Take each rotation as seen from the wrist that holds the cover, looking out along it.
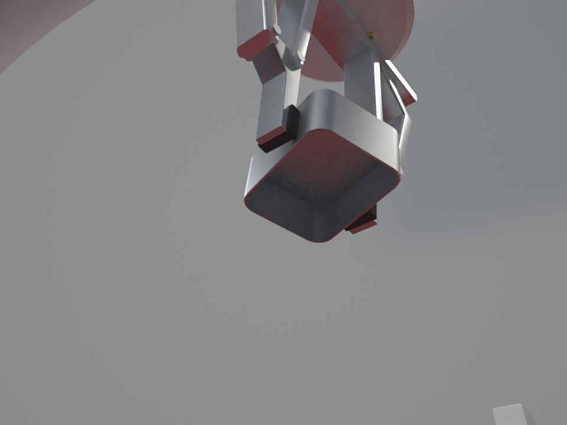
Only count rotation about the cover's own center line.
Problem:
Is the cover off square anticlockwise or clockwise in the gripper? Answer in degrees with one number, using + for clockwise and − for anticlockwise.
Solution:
17

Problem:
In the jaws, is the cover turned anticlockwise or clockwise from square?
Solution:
clockwise

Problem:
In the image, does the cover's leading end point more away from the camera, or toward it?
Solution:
toward
